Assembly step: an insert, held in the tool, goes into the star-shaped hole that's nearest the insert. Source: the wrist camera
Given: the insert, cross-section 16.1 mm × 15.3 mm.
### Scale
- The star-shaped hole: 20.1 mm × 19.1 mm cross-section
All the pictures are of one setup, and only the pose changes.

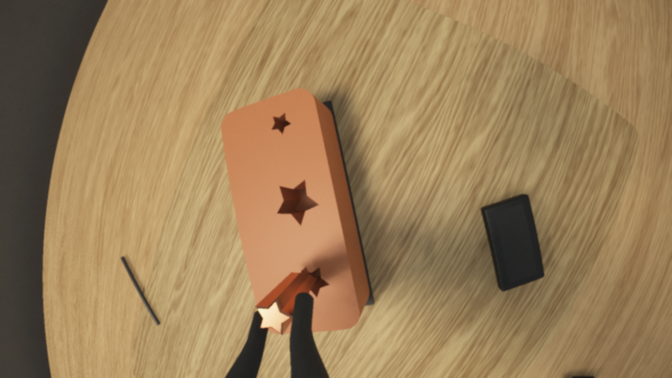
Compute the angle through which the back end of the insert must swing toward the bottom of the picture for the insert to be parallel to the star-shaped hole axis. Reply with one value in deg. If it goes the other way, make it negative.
3
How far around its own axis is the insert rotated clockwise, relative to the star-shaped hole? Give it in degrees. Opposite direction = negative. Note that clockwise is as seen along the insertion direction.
-13
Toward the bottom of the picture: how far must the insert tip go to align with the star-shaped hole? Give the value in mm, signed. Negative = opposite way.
4
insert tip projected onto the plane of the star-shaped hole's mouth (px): (308, 275)
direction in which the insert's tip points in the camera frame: [0.09, 0.04, 1.00]
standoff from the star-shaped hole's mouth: 8 mm

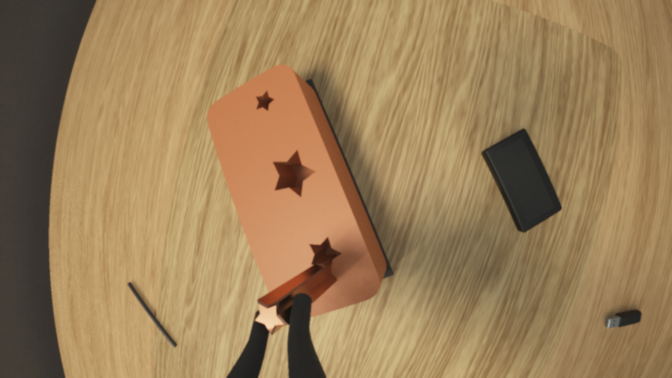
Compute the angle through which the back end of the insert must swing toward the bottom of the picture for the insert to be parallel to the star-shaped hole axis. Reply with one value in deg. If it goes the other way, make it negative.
-1
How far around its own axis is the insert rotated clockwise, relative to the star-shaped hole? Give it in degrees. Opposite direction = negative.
19
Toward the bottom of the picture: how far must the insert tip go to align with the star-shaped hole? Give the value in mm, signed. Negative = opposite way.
-12
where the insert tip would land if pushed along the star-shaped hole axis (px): (325, 274)
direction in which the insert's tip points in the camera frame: [0.30, -0.01, 0.95]
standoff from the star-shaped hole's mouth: 1 mm
